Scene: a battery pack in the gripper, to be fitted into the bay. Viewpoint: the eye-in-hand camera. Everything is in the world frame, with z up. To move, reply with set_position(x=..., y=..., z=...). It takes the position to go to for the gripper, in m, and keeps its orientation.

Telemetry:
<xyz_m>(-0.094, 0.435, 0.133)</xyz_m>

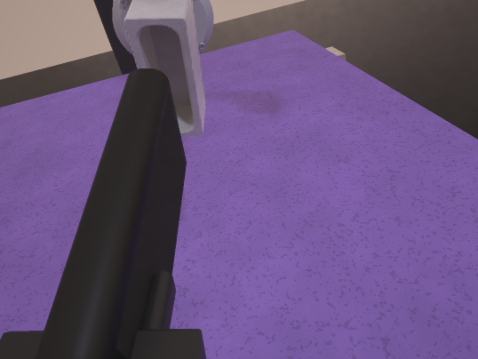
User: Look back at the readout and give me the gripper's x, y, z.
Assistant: (-0.094, 0.435, 0.133)
